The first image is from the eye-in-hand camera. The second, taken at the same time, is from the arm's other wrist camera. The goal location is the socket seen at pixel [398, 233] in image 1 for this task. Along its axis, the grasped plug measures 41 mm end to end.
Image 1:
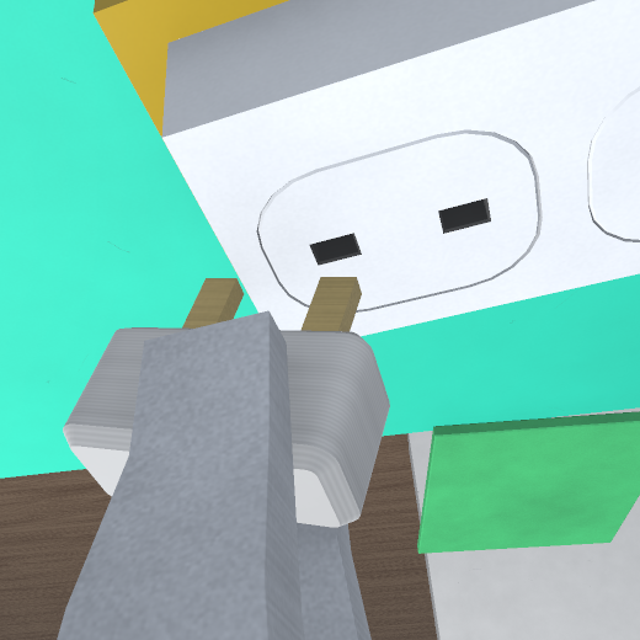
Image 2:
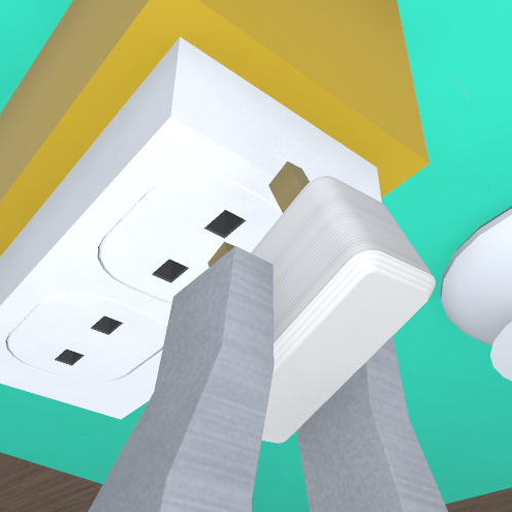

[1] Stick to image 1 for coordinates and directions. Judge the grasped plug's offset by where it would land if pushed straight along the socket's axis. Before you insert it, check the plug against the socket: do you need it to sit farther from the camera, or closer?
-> Closer
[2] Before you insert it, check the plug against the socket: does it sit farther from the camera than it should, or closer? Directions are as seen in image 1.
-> Farther
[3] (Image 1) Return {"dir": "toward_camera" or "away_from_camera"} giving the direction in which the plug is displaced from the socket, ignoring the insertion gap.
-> {"dir": "away_from_camera"}
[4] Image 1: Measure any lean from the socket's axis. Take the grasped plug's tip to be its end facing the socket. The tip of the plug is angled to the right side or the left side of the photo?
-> It is angled to the right side.
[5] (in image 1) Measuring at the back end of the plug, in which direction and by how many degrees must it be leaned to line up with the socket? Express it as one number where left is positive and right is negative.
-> -19°
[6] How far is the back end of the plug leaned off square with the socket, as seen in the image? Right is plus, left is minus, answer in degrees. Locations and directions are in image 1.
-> -19°
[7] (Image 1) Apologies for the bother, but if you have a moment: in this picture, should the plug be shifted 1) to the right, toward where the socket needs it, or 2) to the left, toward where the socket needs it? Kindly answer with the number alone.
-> 1
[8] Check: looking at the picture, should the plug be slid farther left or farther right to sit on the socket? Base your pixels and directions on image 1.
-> Farther right
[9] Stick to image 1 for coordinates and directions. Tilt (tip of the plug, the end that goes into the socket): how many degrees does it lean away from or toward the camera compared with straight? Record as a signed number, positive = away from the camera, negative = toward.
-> 4°
